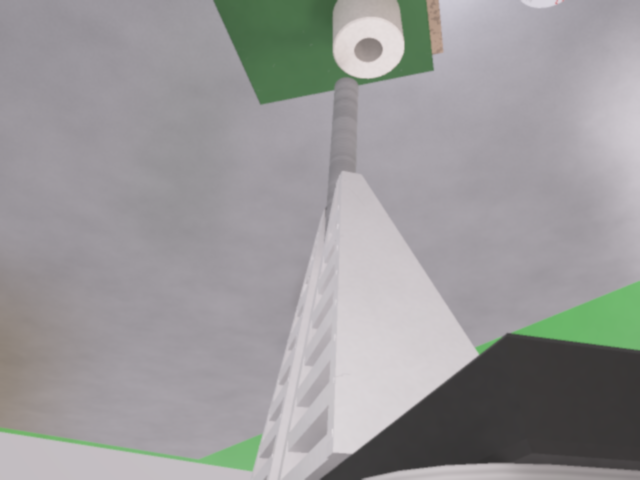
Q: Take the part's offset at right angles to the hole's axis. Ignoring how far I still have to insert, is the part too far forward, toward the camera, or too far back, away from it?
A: It's too far back.

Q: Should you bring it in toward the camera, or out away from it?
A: In toward the camera

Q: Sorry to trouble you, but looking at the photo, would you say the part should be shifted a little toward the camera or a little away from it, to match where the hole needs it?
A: toward

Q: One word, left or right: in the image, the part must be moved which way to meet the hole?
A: right

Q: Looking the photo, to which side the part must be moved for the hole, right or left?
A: Right

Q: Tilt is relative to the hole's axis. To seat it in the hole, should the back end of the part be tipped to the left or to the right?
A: right

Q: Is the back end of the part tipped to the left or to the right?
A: left
